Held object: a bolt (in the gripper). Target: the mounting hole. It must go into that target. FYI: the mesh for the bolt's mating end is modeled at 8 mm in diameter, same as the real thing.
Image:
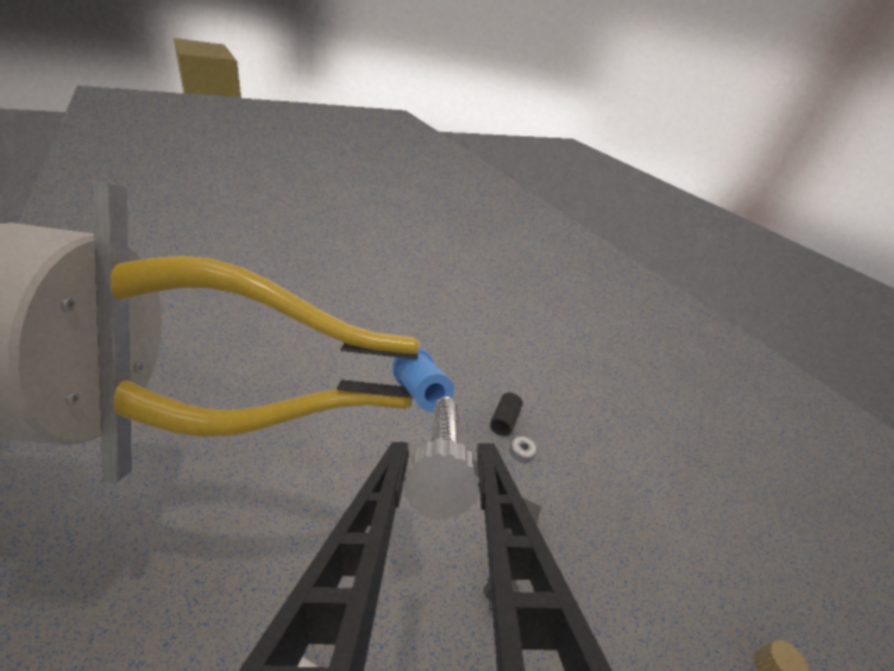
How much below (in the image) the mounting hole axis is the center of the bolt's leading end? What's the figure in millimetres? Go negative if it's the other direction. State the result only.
0
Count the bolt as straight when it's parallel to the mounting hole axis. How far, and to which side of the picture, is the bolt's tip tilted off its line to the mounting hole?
21.3° to the right
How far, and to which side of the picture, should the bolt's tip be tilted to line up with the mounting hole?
21.3° to the left
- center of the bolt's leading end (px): (446, 407)
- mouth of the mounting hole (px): (435, 393)
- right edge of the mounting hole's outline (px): (445, 391)
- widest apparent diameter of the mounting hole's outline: 22 px
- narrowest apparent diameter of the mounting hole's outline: 19 px
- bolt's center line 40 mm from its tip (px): (442, 474)
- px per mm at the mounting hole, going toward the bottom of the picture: 2.5
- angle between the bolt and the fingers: 0.0°
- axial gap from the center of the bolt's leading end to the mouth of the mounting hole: 13 mm
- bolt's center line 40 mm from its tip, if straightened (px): (497, 467)
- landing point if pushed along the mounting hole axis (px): (434, 393)
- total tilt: 21.3°
